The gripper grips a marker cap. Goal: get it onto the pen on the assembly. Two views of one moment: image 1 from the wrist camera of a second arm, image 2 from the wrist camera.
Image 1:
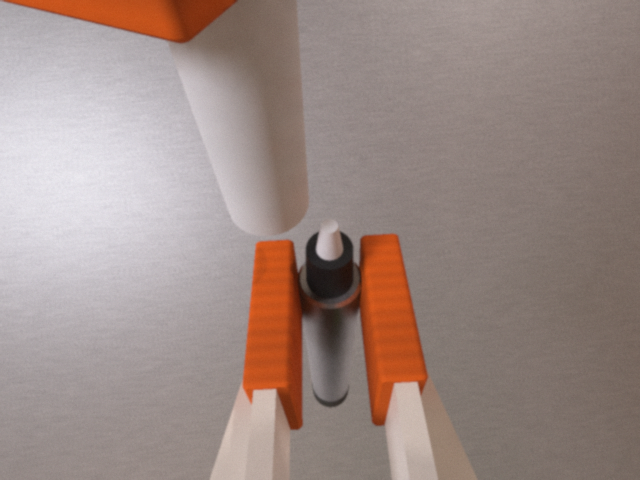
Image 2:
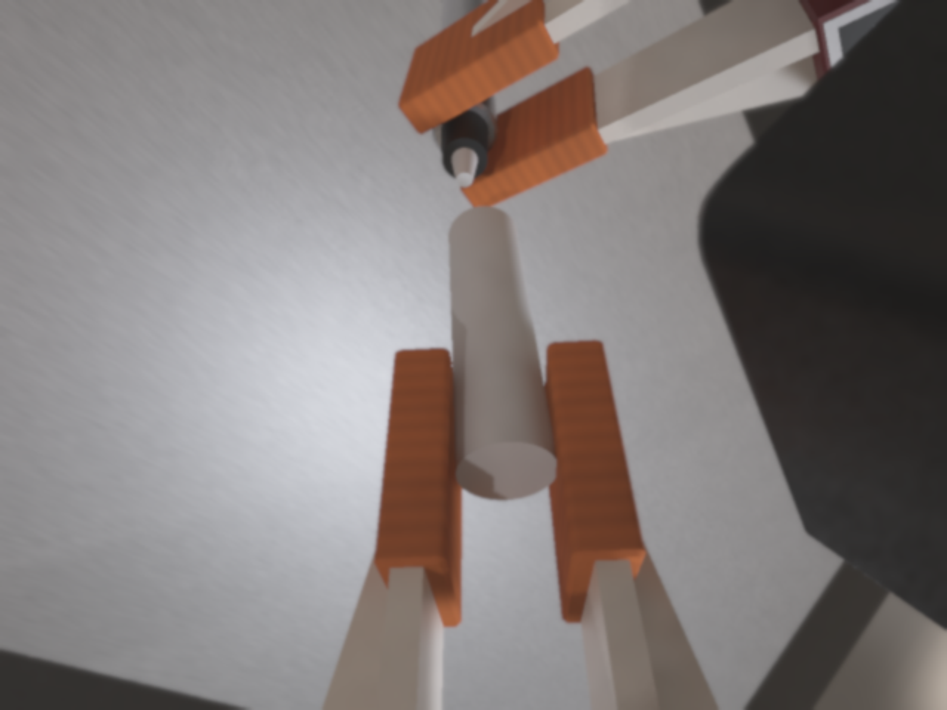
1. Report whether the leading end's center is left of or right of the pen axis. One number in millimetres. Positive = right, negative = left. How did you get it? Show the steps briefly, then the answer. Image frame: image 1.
Leading end at (269, 203), pen at (329, 225)
Gap along the axis ≈ 3.6 mm
Pushed straight on, it lands at (272, 218)
Its miss has a component of 56.2 px left
Scale that way ≈ 6.76 px/mm
Offset = 56.2 / 6.76 = 8.3 mm
Answer: -8.3
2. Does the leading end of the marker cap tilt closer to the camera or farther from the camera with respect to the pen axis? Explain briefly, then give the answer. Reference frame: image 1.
If it were straight, the marker cap would be seen about 40° from end-on
It's seen about 37° from end-on
Its rear end leans 40 - 37 = 3° closer to the camera, so its leading end points farther from the camera
Answer: Farther
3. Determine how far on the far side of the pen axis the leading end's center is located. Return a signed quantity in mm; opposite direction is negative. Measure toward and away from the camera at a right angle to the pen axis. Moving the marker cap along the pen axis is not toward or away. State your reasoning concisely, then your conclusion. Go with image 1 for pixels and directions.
Image 1: leading end at (269, 203), pen at (329, 225)
Image 2: leading end at (482, 235), pen at (464, 179)
Let g be the gap along the axis, d the offset away from image 1's camera, and s the offset to the right in image 1
s ≈ -8.3 mm
In image 1 it looks 3.3 mm out along the axis: 0.59 g + 0.81 d + 0.1 s = 3.3
In image 2 it looks 3.1 mm across the axis (right is positive): -0.79 d - 0.61 s = 3.1
Solving: g = 3.6 mm, d = 2.5 mm
Answer: 2.5
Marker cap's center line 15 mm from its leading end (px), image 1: (252, 122)
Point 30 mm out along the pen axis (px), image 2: (463, 307)
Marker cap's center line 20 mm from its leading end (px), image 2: (490, 315)
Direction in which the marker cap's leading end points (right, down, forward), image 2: [-0.05, -0.71, 0.71]
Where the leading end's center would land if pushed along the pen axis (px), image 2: (482, 222)
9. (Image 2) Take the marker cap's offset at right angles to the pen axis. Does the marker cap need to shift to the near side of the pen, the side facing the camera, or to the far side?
near
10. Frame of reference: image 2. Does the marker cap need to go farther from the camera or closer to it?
Closer to the camera, by 8.2 mm.
